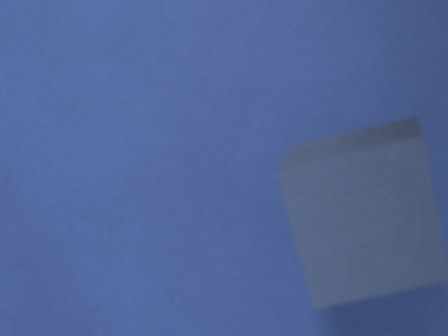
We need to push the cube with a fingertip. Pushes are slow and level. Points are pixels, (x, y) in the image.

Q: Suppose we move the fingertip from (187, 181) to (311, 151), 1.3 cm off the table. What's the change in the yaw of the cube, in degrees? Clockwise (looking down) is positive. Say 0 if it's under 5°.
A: 24
